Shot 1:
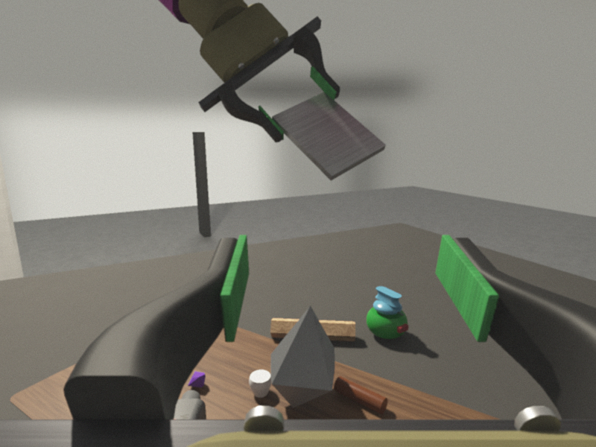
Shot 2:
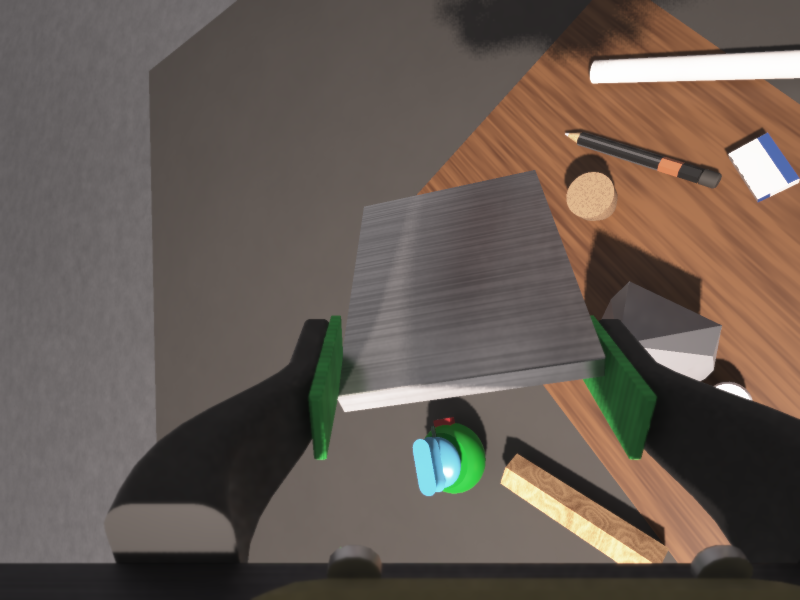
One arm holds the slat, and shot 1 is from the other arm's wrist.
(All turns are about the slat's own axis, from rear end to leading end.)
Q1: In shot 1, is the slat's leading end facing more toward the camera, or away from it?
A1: toward

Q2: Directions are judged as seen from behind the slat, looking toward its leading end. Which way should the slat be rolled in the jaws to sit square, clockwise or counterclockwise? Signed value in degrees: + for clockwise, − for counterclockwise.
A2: 15

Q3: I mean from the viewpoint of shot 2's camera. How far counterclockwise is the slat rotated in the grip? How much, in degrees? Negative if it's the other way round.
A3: 15

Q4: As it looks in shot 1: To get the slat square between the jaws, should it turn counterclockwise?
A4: yes
